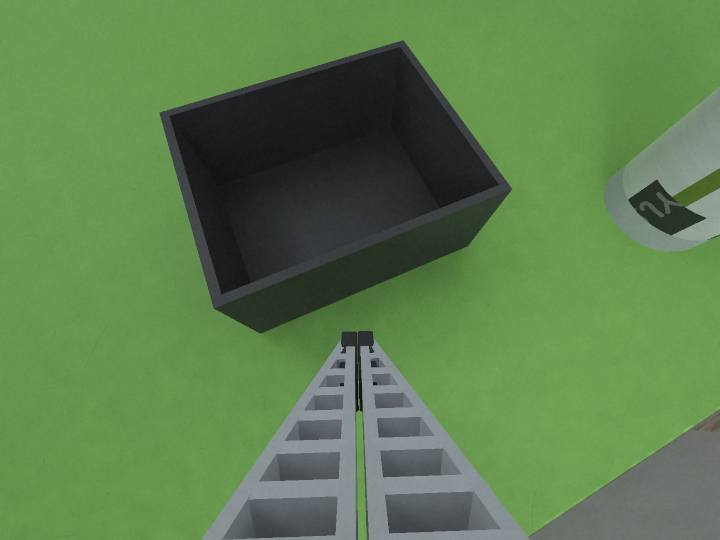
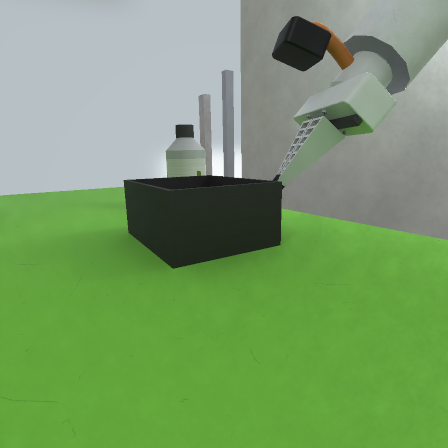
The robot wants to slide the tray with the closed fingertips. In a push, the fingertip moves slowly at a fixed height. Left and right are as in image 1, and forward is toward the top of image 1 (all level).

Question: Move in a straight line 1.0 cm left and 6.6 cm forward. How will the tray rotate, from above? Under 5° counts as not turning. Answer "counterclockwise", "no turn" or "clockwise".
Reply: no turn

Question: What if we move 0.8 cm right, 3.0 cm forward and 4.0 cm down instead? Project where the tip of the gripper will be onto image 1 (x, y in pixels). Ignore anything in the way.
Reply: (373, 295)

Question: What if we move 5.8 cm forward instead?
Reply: (357, 210)

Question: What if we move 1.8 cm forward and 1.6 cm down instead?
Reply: (358, 307)

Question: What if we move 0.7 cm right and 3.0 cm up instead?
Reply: (381, 330)

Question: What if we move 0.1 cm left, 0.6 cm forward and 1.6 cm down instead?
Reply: (355, 334)

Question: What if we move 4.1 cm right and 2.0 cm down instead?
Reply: (452, 349)
